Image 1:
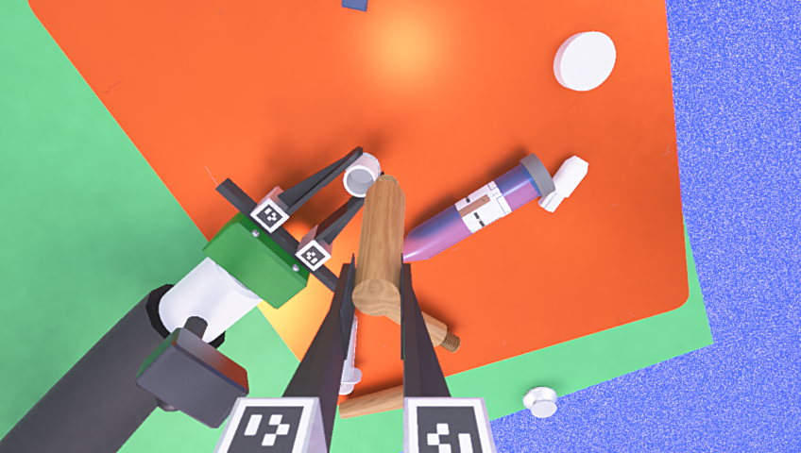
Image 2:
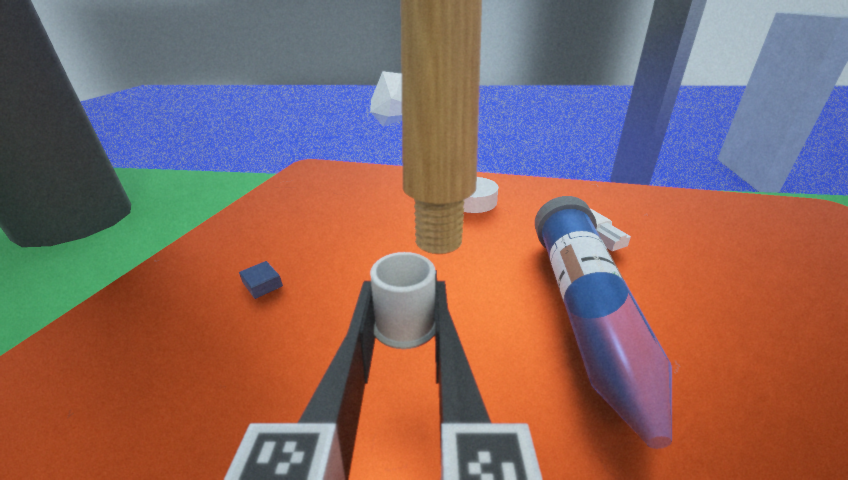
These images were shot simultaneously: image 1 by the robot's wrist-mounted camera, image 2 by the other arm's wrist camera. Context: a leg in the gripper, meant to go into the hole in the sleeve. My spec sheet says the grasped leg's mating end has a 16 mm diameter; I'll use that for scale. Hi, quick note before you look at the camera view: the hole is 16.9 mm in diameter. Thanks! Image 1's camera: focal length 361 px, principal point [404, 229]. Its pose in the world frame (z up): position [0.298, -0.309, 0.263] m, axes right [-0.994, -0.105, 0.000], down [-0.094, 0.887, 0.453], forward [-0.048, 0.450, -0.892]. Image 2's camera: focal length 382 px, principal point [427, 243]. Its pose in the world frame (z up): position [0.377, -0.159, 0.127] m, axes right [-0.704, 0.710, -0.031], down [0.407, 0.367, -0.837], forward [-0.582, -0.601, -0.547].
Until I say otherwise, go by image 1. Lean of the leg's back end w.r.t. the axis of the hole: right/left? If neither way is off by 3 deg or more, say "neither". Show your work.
Tip at [386, 186]
50 mm back along its center line: [382, 224]
If it were straight, that would be at [384, 224]
The difference has a component of 1.2 px left
At about 2.08 px/mm, that's 1.2 / 2.08 = 0.6 mm
Its back end leans asin(0.6 / 50) = 1° that way, so its tip points right
Answer: neither

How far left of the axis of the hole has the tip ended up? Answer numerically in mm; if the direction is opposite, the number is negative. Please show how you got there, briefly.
Tip at [386, 186], hole at [360, 181]
Gap along the axis ≈ 3.0 mm
Pushed straight in, it lands at [386, 184]
Its miss has a component of 26.6 px right
Scale that way ≈ 1.65 px/mm
Offset = 26.6 / 1.65 = 16.1 mm
Answer: -16.1
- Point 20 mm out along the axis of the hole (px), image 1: [357, 194]
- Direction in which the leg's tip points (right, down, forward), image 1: [-0.01, -0.47, 0.88]
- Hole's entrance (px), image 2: [402, 269]
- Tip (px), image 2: [438, 241]
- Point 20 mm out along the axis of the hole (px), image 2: [400, 213]
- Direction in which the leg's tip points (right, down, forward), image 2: [0.01, 0.83, 0.55]
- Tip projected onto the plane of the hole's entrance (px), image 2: [438, 249]

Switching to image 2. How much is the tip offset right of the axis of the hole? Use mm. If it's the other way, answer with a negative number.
+11.7

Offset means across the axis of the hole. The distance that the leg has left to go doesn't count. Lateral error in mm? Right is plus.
11.7 mm
